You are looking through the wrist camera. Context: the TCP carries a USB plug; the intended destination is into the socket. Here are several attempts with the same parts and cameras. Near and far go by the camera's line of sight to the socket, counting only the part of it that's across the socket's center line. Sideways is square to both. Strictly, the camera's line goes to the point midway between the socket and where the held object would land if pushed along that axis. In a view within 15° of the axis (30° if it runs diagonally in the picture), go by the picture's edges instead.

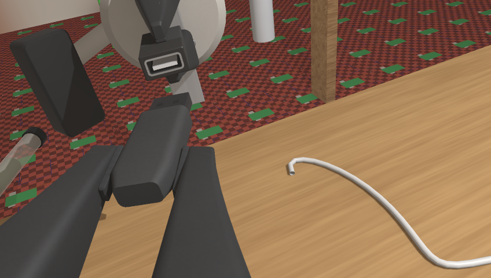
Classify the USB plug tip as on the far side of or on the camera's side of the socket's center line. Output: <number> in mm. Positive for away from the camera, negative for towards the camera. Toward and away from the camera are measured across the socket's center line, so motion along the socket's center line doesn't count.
2.9

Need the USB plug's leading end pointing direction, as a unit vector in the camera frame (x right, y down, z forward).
[0.02, -0.55, 0.84]

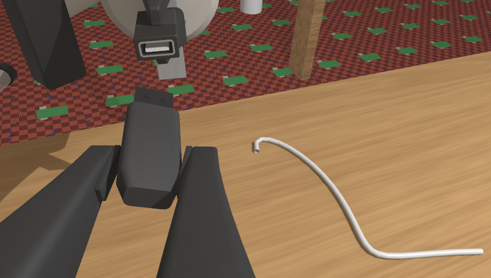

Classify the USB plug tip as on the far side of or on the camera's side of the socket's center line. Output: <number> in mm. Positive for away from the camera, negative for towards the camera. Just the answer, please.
-2.4

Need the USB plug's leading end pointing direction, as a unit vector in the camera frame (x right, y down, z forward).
[-0.16, -0.60, 0.78]

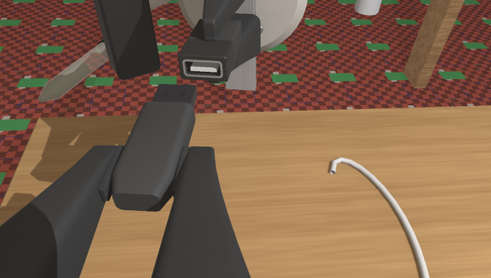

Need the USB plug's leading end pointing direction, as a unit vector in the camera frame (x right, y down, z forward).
[0.08, -0.66, 0.75]

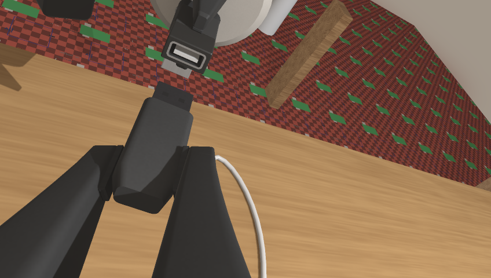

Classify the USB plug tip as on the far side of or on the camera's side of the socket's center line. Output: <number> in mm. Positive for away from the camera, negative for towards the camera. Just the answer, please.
-0.1

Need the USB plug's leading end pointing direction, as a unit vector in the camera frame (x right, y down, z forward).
[0.04, -0.63, 0.77]

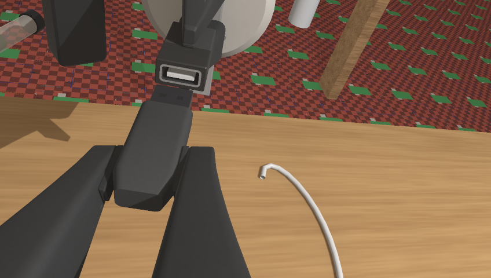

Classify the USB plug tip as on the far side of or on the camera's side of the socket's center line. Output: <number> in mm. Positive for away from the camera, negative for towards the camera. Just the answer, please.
0.1

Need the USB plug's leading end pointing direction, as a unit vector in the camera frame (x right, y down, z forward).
[0.04, -0.63, 0.77]

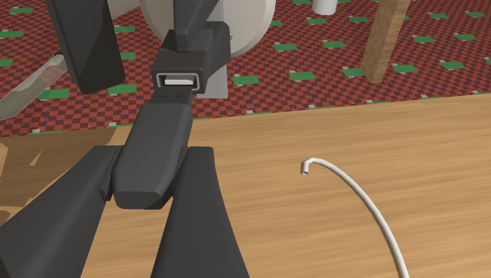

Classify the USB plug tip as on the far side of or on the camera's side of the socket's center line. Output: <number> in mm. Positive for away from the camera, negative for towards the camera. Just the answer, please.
0.0

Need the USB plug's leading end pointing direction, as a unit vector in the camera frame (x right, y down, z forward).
[0.04, -0.63, 0.77]

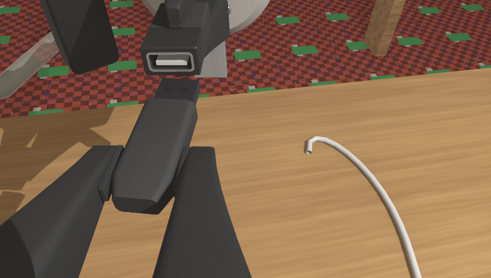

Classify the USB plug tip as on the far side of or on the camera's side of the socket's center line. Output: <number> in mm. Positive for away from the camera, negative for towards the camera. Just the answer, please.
6.1

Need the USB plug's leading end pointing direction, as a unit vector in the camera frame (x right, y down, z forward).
[0.12, -0.72, 0.69]

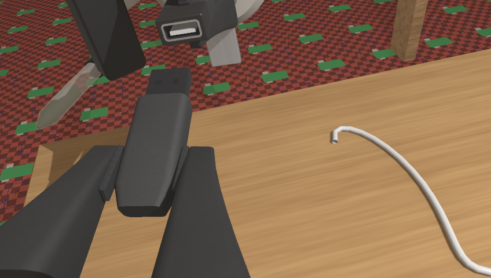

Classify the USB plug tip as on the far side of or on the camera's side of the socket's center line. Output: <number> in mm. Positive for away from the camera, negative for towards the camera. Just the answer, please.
0.7

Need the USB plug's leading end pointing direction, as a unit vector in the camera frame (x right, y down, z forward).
[0.05, -0.82, 0.57]
